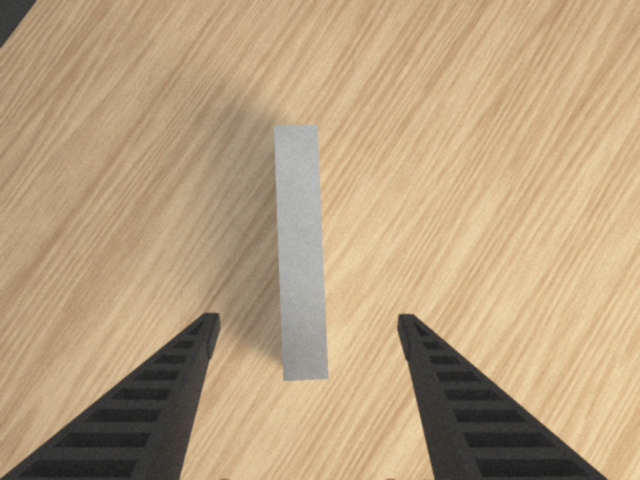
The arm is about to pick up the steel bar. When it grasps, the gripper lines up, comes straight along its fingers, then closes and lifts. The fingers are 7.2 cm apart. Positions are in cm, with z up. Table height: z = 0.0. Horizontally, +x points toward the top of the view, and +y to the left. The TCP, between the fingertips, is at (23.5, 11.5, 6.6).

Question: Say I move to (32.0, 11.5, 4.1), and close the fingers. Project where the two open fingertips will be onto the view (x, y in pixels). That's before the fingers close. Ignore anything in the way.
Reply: (232, 134) and (383, 137)

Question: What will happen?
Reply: The fingers miss it, and close on air.

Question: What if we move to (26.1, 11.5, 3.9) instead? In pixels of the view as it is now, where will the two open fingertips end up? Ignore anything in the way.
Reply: (232, 259) and (385, 260)

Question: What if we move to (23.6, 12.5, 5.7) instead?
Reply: (200, 315) and (369, 317)
